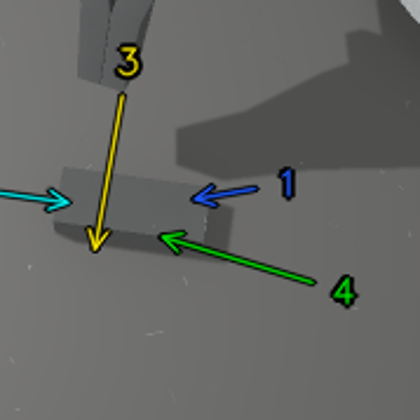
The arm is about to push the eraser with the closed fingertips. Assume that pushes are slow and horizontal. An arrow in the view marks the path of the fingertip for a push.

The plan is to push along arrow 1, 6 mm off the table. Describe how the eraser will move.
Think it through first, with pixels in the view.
The push goes from (255, 188) to (195, 199).
In the view, it goes mostly left.
The center of mass is at (132, 210).
The push's line passes through the center of mass.
Pushing left, through the center of mass, slides it with almost no turn.
Answer: It slides along with almost no turn.
